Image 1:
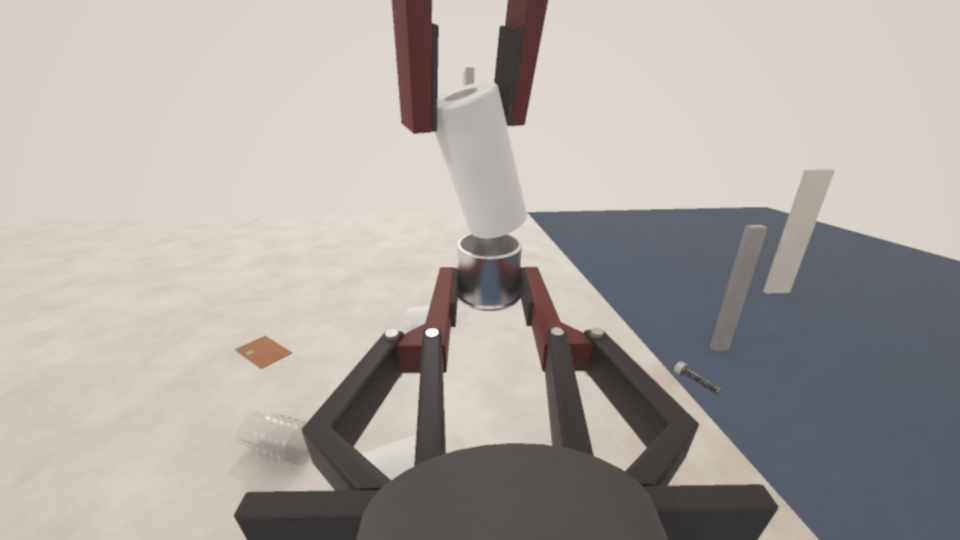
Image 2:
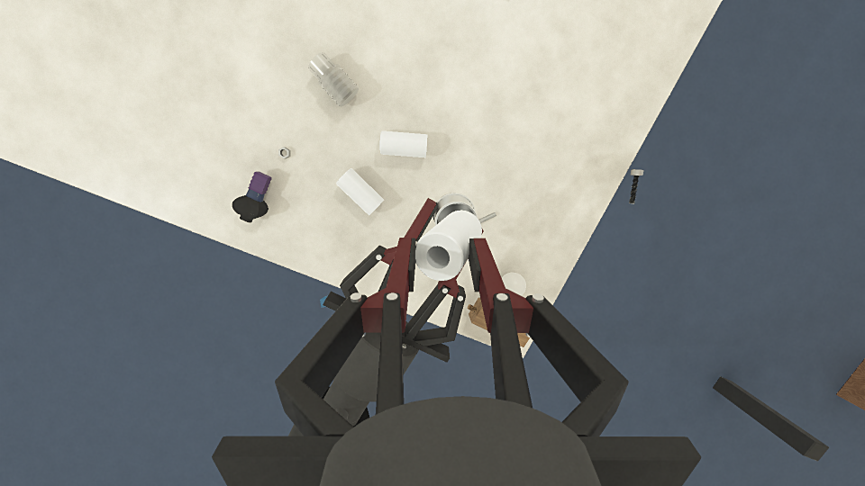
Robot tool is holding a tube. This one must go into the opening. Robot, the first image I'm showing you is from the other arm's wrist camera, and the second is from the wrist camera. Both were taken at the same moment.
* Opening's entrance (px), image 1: (489, 243)
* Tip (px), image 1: (497, 220)
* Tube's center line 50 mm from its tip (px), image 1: (466, 115)
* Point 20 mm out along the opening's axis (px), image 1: (489, 204)
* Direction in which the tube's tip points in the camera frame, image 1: [0.27, 0.76, 0.59]
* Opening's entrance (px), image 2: (456, 222)
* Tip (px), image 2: (461, 230)
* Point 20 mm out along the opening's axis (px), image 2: (458, 230)
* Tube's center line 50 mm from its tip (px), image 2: (442, 252)
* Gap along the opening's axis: 12.2 mm
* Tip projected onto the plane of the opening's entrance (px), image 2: (460, 225)
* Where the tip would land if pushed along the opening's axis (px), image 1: (496, 243)

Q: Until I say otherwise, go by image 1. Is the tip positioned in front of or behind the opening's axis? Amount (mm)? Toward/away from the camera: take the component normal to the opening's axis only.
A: In front, 0.2 mm

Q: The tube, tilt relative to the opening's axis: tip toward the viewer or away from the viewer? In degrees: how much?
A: Away, 10 degrees

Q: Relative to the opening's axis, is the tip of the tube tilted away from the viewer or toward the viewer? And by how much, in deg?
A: Away, 10 degrees

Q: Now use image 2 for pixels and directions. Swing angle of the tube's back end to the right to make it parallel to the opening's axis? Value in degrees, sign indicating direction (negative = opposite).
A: 17

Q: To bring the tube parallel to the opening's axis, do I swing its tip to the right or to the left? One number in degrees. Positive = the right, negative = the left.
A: -17
